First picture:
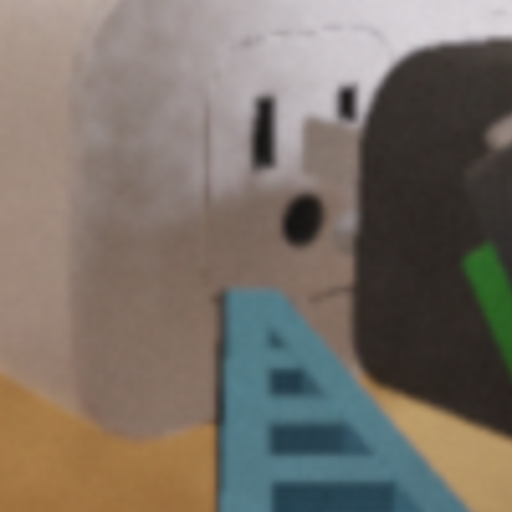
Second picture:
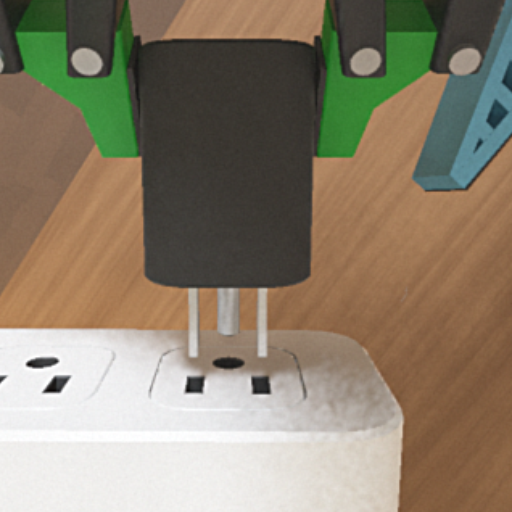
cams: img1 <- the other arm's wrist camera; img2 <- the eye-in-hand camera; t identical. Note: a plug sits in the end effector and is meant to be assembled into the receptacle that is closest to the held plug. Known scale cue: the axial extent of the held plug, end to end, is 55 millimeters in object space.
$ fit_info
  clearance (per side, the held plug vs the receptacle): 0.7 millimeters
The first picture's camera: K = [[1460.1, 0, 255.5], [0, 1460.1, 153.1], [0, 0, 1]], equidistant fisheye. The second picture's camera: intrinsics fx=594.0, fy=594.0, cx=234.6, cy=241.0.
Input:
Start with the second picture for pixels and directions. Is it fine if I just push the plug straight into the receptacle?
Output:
Yes. It's lined up and straight, so guide it straight in.
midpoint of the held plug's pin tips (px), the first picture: (345, 180)
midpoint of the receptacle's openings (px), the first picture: (305, 170)
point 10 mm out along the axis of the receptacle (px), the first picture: (367, 187)
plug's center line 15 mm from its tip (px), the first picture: (447, 209)
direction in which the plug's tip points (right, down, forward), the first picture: [-0.66, -0.19, 0.73]
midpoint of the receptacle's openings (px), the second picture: (228, 374)
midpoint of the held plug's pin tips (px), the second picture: (228, 342)
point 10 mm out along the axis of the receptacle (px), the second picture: (228, 326)
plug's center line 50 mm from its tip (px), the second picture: (227, 83)
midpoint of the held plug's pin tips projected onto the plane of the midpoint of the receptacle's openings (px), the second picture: (228, 374)
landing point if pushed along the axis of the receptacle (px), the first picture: (305, 169)
